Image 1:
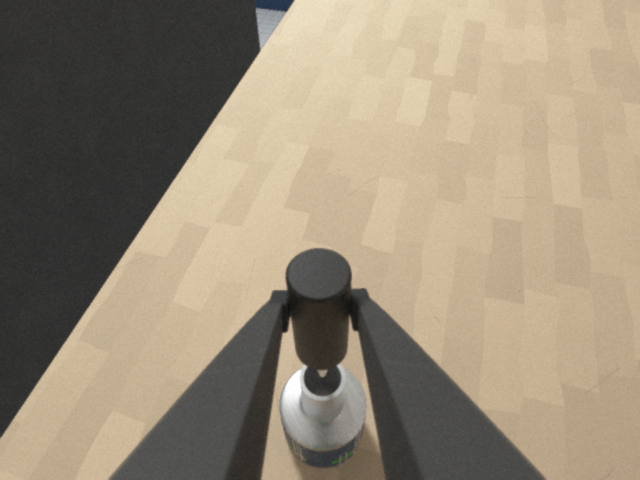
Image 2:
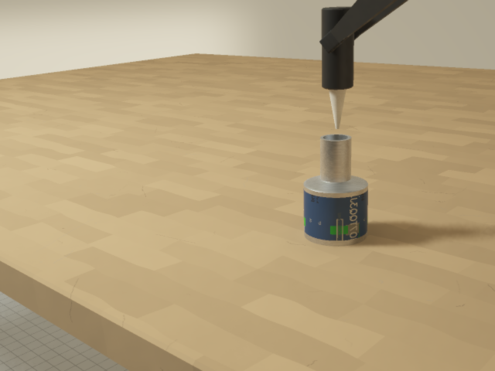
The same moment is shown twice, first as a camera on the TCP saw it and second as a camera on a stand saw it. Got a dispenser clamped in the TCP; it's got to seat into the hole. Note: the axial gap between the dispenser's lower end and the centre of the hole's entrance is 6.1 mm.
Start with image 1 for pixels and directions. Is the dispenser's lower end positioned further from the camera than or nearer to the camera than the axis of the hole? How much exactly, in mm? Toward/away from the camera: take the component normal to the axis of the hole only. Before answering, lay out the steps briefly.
Image 1: tip at [322, 374], hole at [322, 377]
Image 2: tip at [337, 128], hole at [335, 137]
Let g be the gap along the axis, d the offset away from image 1's camera, and s the offset to the right in image 1
s ≈ 0.1 mm
In image 1 it looks 1.3 mm out along the axis: 0.38 g + 0.92 d = 1.3
In image 2 it looks 5.8 mm out along the axis: 0.97 g + 0.07 d + 0.21 s = 5.8
Solving: g = 6.0 mm, d = -1.1 mm
Answer: 1.1 mm nearer
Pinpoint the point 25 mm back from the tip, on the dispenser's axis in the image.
[321, 349]
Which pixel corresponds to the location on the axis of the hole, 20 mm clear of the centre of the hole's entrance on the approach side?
[322, 358]
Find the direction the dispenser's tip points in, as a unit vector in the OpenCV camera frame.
[0.02, 0.63, 0.78]
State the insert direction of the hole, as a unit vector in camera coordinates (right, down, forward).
[0.01, 0.63, 0.78]
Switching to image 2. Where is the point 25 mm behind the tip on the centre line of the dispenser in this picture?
[337, 91]
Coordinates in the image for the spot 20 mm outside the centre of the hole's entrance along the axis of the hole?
[335, 108]
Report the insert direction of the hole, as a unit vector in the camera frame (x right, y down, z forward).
[0.04, 0.95, 0.30]
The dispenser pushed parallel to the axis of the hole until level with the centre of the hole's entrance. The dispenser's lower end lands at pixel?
[337, 137]
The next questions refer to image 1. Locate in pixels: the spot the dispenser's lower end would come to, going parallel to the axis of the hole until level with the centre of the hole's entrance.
[322, 380]
